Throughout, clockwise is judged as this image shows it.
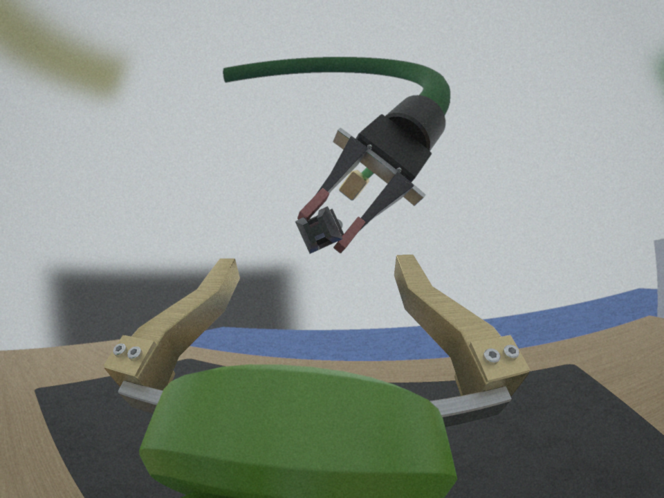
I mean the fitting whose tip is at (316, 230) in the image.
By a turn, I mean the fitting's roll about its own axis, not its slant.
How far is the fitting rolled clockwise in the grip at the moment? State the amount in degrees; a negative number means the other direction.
27
